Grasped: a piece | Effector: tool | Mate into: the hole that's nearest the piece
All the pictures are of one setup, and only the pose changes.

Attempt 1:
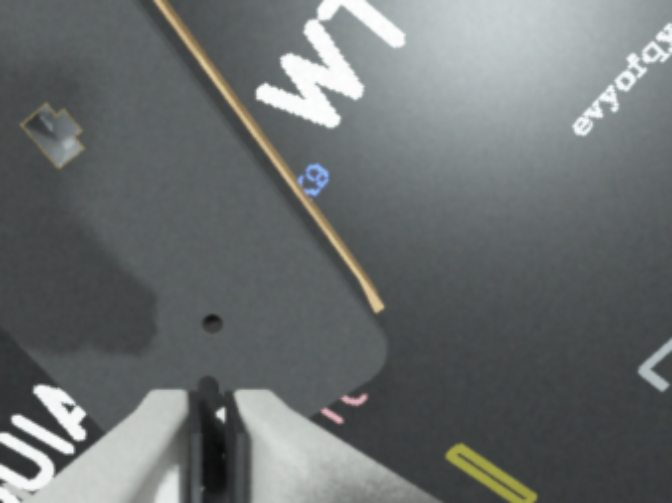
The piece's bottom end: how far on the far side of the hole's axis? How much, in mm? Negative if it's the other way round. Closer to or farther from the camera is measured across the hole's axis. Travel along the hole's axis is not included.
1.2

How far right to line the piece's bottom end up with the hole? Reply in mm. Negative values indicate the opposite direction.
1.9

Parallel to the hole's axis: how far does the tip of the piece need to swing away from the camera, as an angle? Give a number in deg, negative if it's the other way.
0
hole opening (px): [212, 324]
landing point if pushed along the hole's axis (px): [204, 329]
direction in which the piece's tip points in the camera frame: [0.00, -0.48, 0.88]
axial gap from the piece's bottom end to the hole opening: 27.4 mm

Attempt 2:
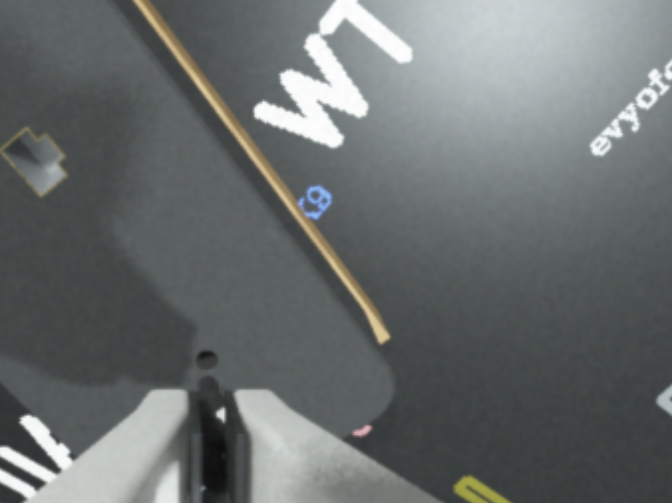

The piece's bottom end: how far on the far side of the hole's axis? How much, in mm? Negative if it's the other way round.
0.0

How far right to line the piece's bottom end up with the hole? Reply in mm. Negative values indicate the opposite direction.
0.0

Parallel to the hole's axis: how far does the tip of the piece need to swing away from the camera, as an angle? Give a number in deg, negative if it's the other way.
0
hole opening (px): [206, 360]
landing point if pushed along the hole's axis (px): [206, 360]
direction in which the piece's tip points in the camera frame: [0.00, -0.48, 0.88]
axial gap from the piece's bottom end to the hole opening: 10.9 mm

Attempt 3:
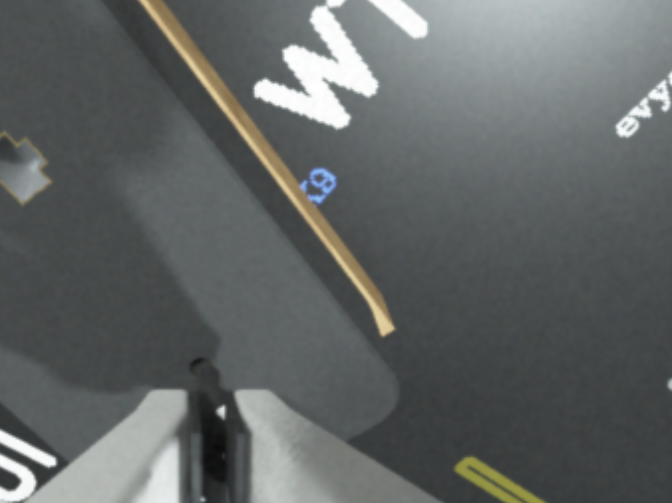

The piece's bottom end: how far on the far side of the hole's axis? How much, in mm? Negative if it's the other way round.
0.4

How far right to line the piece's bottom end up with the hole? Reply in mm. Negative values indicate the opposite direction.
-1.6

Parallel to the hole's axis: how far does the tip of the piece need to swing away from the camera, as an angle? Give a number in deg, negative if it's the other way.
1
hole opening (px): [201, 368]
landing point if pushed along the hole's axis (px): [208, 369]
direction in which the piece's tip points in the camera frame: [0.01, -0.58, 0.81]
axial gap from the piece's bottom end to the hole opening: 1.6 mm

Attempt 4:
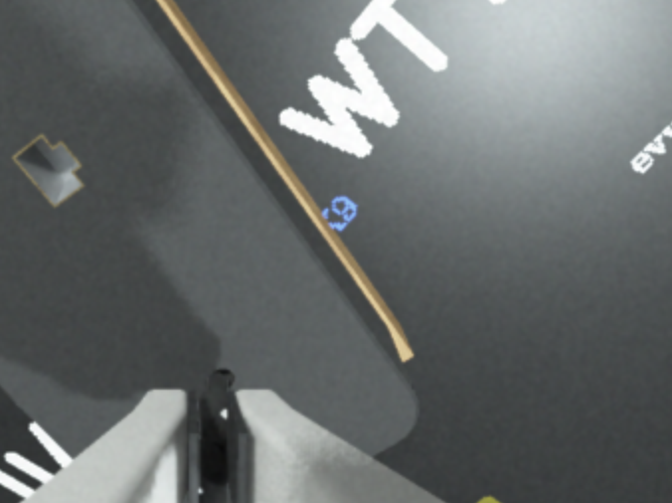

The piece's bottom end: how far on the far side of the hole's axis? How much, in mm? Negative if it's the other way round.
-0.8

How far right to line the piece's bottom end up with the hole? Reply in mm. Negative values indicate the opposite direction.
1.4

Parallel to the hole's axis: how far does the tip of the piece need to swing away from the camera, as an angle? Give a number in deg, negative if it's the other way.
1
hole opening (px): [222, 379]
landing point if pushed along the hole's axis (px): [216, 376]
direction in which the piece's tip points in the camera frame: [0.06, -0.51, 0.86]
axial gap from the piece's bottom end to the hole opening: 2.2 mm

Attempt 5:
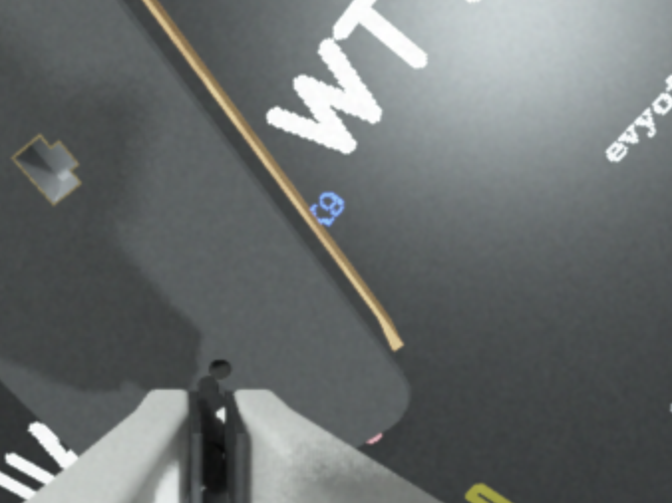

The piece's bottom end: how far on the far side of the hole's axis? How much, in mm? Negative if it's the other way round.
-1.0

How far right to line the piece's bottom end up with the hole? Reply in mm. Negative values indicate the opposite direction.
3.0

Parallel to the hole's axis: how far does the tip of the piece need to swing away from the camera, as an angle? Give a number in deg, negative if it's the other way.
0
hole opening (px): [219, 369]
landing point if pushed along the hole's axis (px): [206, 367]
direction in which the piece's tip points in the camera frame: [0.00, -0.48, 0.88]
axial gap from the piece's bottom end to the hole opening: 8.0 mm
